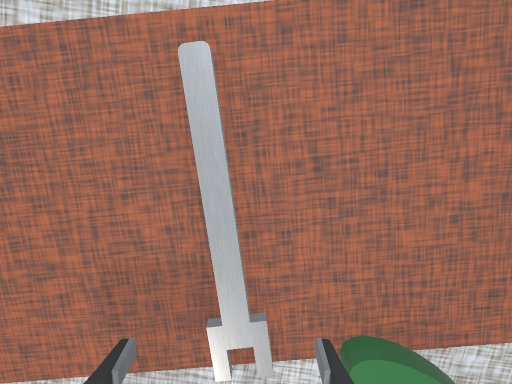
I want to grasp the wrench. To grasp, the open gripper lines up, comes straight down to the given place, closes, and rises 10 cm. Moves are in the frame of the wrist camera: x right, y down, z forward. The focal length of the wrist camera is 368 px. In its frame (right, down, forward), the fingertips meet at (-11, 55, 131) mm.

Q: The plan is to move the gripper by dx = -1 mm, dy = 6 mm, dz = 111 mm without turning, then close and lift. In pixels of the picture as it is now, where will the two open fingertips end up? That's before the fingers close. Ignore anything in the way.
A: (189, 283) and (286, 284)

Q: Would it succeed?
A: No.
